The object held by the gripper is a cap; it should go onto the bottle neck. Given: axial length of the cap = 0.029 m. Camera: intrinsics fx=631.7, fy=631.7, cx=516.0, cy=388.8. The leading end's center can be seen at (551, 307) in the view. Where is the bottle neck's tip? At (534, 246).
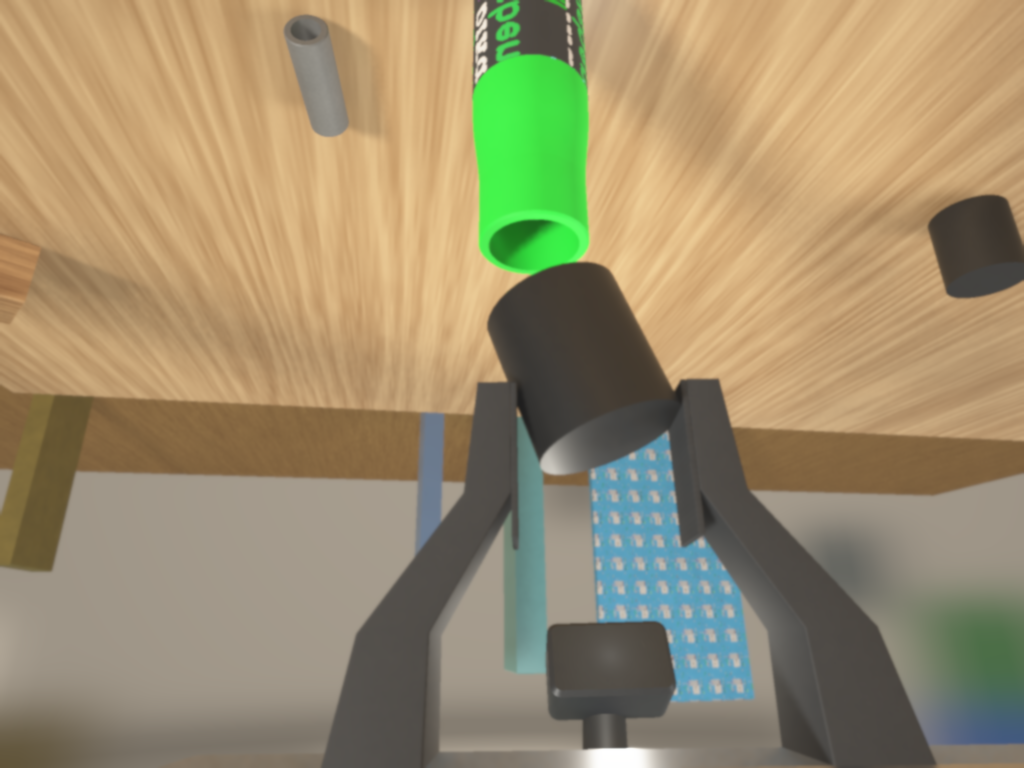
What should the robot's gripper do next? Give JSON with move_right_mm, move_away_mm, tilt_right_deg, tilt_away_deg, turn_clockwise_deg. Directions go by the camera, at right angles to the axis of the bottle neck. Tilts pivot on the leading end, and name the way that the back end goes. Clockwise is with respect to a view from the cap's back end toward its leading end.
{"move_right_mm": -2.9, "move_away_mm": -5.2, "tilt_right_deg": -19, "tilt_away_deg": 5, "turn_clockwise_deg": 0}
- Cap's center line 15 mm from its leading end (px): (580, 371)
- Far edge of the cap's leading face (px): (553, 340)
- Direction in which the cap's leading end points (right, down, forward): [-0.33, -0.84, 0.43]
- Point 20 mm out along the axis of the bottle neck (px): (536, 341)
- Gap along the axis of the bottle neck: 10.3 mm
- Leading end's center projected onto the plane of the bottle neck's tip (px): (549, 260)
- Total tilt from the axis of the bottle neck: 20°
